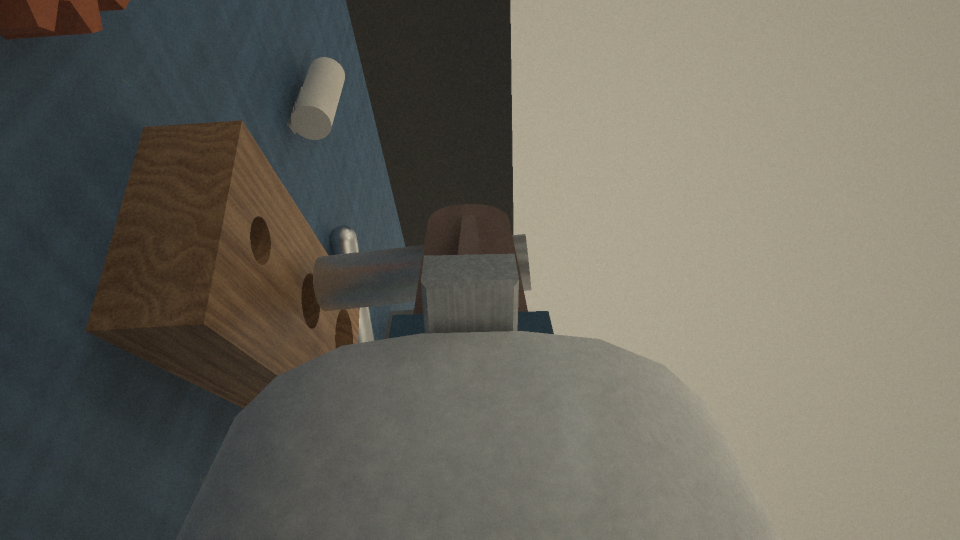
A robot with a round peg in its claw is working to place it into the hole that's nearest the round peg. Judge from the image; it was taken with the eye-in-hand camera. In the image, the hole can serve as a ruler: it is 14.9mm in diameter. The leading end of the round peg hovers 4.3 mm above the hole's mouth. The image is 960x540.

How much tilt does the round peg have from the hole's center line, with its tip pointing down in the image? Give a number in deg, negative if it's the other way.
2
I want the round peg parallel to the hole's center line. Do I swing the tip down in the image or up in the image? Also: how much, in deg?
2° up
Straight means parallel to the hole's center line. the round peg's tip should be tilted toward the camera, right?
yes
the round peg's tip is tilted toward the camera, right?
no
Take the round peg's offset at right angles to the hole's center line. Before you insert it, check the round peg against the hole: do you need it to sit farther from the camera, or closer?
Farther
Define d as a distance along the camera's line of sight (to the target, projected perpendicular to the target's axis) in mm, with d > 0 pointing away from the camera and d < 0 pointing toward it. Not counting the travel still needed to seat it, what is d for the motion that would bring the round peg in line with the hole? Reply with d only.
2.5
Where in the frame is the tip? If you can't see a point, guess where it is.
(323, 283)
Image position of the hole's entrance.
(311, 300)
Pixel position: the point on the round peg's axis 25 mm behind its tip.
(417, 273)
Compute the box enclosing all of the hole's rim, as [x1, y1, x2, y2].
[301, 273, 320, 328]
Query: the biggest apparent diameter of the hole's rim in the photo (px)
56
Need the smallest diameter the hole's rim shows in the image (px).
18
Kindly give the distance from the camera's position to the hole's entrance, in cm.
15.4 cm
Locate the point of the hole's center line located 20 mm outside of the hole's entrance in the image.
(385, 296)
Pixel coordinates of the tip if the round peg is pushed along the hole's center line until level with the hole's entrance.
(307, 284)
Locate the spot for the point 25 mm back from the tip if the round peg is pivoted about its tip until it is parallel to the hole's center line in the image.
(418, 278)
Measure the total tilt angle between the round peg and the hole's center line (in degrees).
4
